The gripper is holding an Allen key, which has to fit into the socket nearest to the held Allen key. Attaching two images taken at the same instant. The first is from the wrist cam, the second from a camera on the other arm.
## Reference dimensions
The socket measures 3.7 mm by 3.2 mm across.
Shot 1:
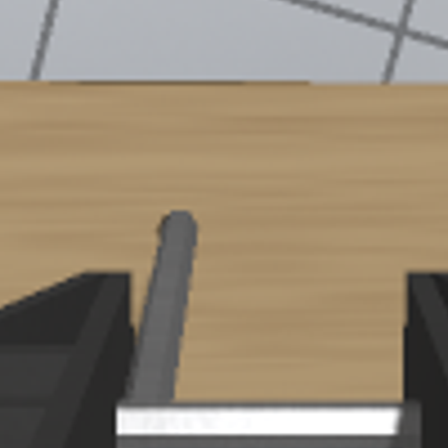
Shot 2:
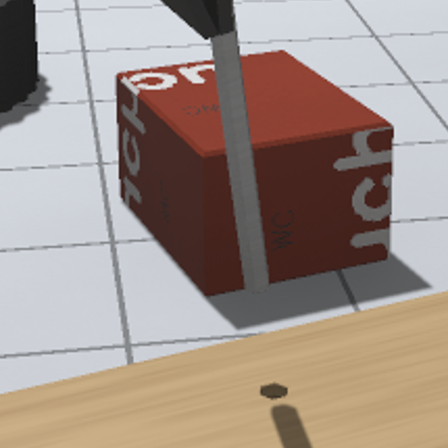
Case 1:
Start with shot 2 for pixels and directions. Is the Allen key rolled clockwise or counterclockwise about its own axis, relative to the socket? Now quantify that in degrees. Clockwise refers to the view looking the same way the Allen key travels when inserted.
Unclear from this view: somewhere between 5° clockwise and 26° counterclockwise. A closer look or another angle would help.
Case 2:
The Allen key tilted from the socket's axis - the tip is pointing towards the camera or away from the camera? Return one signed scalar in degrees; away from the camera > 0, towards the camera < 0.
9
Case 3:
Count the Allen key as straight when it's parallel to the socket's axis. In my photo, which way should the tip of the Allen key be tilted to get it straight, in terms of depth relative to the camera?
Toward the camera
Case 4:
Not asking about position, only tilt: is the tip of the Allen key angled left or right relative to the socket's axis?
Right
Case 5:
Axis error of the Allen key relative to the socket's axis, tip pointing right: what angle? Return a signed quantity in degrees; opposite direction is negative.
6
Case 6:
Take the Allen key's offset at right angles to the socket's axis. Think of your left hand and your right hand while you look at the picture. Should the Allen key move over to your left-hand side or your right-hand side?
It should move over to the right-hand side.
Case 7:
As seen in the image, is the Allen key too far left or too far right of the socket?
Too far left
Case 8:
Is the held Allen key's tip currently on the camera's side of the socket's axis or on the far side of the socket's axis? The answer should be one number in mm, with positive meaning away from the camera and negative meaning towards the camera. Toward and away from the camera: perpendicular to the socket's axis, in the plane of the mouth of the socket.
2
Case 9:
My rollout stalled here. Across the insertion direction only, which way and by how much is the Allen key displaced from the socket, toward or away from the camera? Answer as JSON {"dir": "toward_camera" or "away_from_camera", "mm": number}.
{"dir": "away_from_camera", "mm": 2}
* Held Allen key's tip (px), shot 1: (180, 226)
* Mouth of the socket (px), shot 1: (174, 232)
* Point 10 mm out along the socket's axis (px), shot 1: (187, 248)
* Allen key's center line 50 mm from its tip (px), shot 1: (145, 412)
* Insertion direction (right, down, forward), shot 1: [-0.16, -0.22, 0.96]
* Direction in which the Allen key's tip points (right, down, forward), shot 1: [0.00, -0.32, 0.95]
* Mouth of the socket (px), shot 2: (273, 390)
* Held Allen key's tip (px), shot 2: (257, 286)
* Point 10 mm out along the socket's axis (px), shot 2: (273, 317)
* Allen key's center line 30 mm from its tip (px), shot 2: (227, 65)
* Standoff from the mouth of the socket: 13 mm
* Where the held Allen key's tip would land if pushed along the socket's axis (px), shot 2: (257, 383)
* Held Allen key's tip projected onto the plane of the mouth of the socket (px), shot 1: (164, 207)
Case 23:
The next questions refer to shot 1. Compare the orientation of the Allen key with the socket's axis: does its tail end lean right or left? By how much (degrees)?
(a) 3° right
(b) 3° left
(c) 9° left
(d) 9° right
c
